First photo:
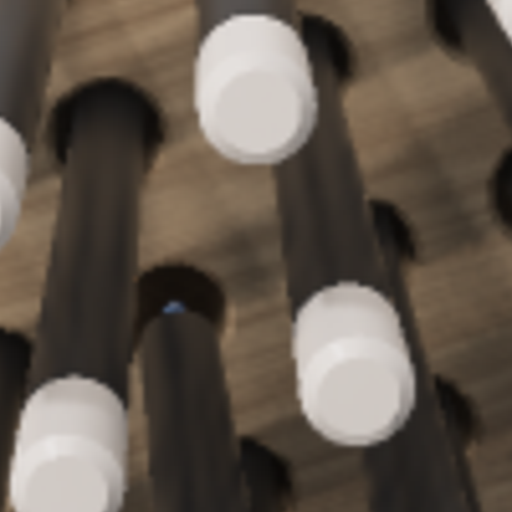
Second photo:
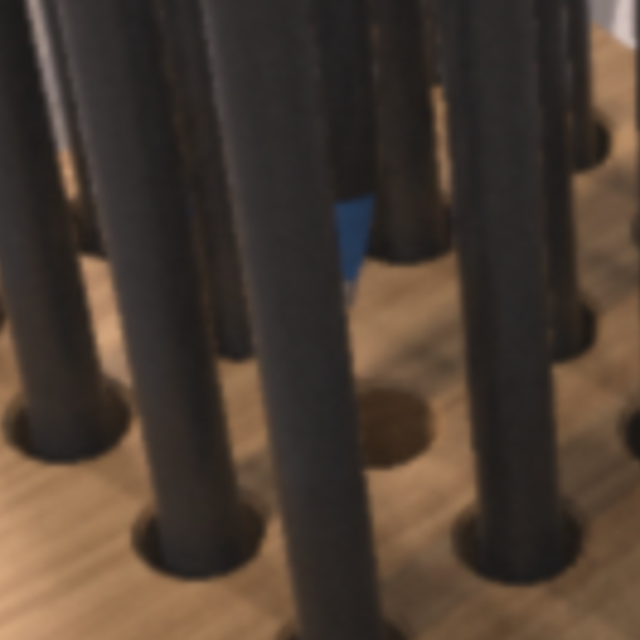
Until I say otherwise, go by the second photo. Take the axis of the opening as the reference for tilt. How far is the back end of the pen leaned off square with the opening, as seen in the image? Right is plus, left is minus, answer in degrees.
2°
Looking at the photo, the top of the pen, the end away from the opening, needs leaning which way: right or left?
left
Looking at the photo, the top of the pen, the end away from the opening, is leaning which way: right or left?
right
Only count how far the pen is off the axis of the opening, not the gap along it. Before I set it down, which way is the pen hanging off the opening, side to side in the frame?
Left
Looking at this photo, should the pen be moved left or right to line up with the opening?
It should be moved right.
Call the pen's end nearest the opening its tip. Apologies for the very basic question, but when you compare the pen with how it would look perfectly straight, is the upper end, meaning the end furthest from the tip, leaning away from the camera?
Yes
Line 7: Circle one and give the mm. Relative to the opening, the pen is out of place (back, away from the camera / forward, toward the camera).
Back, away from the camera, 4.5 mm
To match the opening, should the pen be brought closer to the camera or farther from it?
Closer
